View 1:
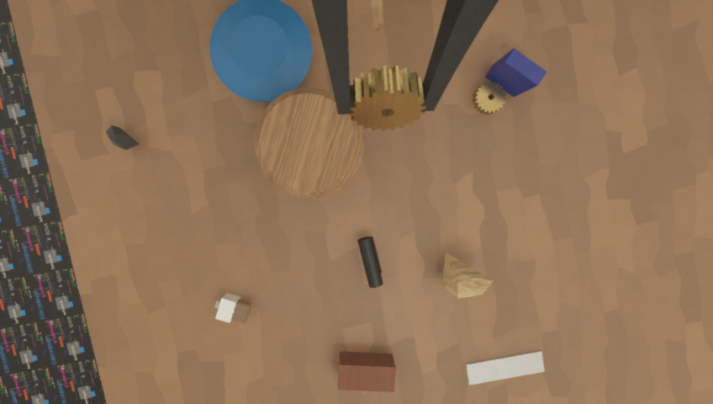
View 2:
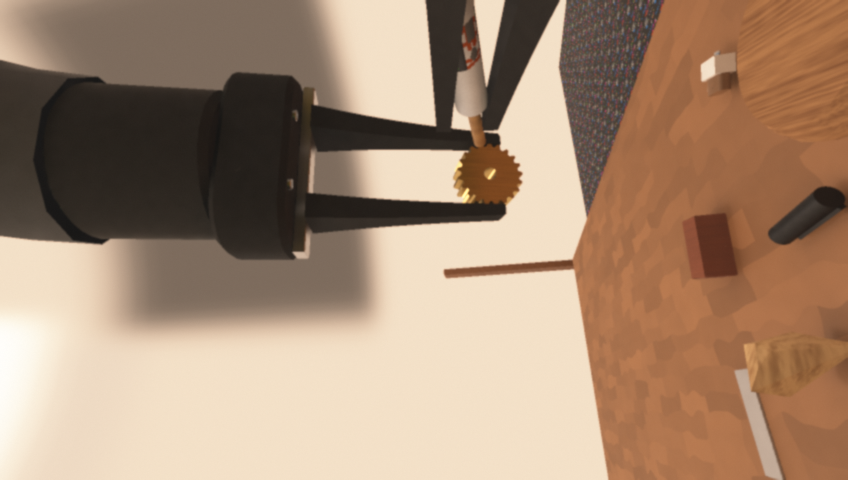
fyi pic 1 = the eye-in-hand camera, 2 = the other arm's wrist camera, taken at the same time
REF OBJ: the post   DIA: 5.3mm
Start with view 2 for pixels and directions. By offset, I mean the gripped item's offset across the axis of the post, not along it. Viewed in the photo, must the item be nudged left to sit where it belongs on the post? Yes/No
Yes

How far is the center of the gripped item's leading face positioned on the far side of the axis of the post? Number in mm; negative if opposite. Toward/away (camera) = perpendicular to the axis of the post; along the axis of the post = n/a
-3.5

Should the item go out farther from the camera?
Yes

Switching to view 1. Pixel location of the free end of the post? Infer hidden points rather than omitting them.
(377, 28)

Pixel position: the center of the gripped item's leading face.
(385, 90)

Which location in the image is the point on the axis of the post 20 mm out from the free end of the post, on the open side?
(378, 73)

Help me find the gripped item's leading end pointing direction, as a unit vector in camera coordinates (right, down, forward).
[-0.04, -0.96, 0.27]

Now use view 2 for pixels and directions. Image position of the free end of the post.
(480, 143)

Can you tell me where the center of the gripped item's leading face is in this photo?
(490, 173)

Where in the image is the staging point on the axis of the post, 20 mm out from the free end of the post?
(484, 162)

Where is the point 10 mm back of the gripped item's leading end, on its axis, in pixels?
(485, 181)

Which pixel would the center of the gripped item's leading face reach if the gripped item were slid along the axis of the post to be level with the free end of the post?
(485, 148)

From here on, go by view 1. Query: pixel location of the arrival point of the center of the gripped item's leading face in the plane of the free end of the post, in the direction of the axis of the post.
(383, 30)

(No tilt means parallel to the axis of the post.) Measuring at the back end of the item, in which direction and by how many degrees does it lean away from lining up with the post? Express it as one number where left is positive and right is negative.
-2°
